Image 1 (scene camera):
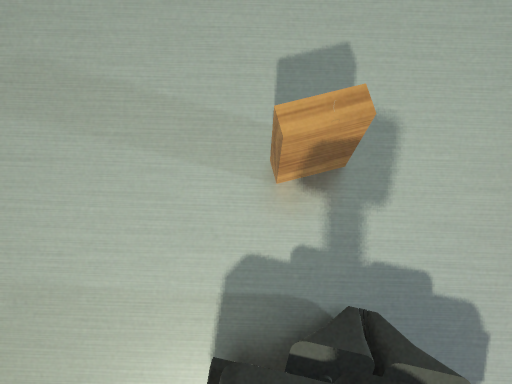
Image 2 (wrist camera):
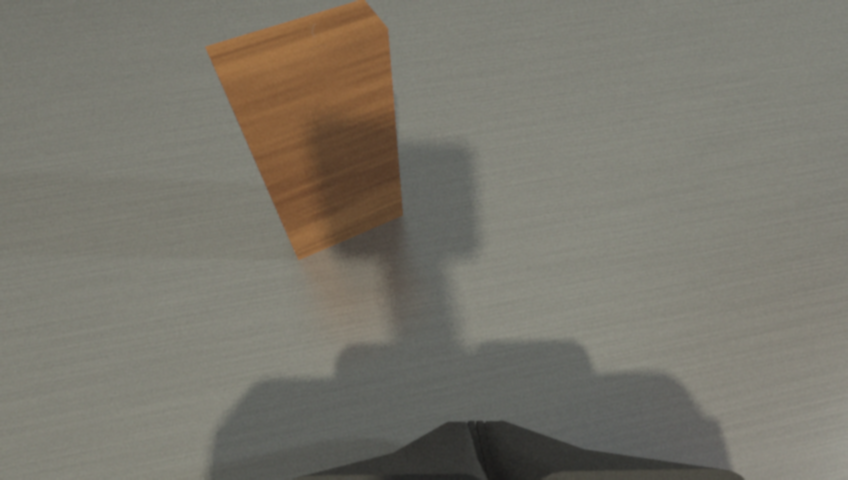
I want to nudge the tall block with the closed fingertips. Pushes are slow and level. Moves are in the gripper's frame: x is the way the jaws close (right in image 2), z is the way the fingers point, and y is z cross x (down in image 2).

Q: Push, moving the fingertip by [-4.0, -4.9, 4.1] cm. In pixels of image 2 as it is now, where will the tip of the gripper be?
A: [320, 219]

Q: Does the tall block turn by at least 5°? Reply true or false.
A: true

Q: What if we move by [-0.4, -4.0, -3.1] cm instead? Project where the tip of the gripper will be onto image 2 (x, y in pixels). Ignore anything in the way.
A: [466, 310]

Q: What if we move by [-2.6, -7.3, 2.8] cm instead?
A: [362, 127]
